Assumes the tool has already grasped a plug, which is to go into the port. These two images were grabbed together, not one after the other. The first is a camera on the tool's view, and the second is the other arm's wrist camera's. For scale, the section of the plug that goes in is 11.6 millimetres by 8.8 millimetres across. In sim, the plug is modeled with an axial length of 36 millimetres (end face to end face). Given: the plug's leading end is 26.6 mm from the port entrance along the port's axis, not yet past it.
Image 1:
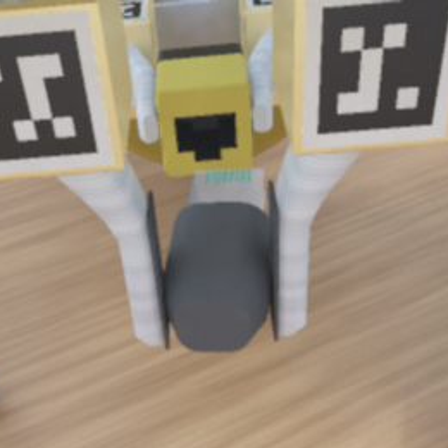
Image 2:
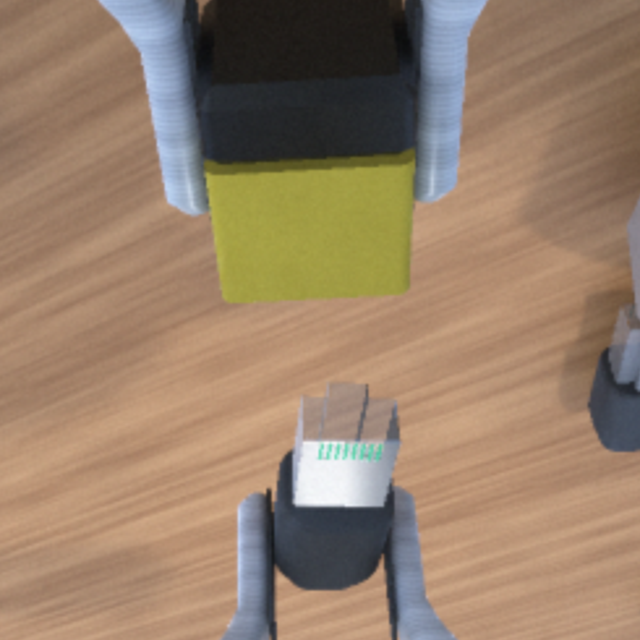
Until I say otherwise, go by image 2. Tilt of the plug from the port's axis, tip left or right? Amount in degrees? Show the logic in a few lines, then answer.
Tip at (350, 418)
30 mm back along its center line: (325, 541)
If it were straight, that would be at (352, 552)
The difference has a component of 27.2 px left
At about 7.09 px/mm, that's 27.2 / 7.09 = 3.8 mm
Its back end leans asin(3.8 / 30) = 7° that way, so its tip points right
Answer: 7° right
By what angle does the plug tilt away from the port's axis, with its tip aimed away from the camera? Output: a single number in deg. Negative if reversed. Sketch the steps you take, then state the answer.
Tip at (350, 418)
30 mm back along its center line: (325, 541)
If it were straight, that would be at (352, 552)
The difference has a component of 9.8 px farther from the camera
At about 6.09 px/mm, that's 9.8 / 6.09 = 1.6 mm
Its back end leans asin(1.6 / 30) = 3° that way, so its tip points closer to the camera
Answer: -3
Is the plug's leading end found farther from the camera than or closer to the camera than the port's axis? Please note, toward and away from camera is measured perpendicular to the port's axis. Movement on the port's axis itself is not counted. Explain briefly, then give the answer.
Image 2: tip at (350, 418), port at (313, 241)
Image 1: tip at (230, 186), port at (206, 133)
Let g be the gap along the axis, d the offset away from image 2's camera, and s the offset to the right in image 2
s ≈ 3.5 mm
In image 2 it looks 21.3 mm out along the axis: 0.75 g - 0.66 d + 0.01 s = 21.3
In image 1 it looks 8.8 mm out along the axis: 0.41 g + 0.91 d - 0.03 s = 8.8
Solving: g = 26.5 mm, d = -2.1 mm
Answer: closer
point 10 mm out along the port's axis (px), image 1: (207, 156)
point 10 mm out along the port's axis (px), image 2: (316, 309)
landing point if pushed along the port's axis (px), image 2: (348, 253)
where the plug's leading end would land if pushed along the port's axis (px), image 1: (222, 120)
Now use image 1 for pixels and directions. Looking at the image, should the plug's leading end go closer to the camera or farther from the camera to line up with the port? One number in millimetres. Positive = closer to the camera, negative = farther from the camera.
-2.1
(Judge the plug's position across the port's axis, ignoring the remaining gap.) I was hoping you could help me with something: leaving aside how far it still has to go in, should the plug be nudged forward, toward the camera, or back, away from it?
back
